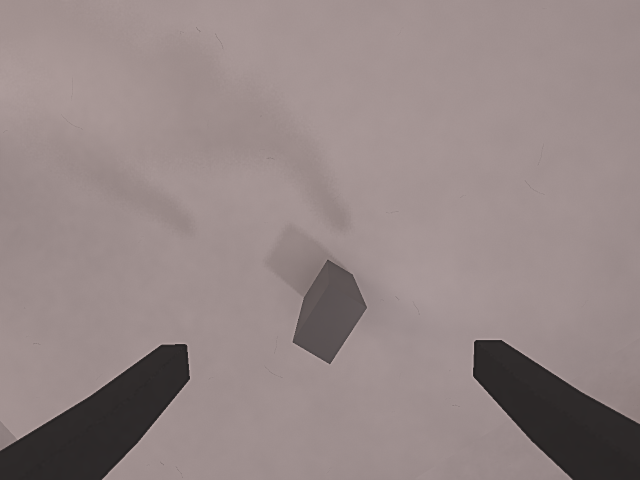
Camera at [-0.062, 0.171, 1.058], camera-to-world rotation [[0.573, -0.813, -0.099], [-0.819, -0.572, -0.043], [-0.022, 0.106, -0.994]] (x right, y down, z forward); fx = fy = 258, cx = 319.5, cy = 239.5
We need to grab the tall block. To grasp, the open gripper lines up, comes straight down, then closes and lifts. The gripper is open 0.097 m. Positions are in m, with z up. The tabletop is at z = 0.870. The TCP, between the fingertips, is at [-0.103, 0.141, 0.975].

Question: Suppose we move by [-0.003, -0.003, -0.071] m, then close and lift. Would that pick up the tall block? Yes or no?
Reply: Yes
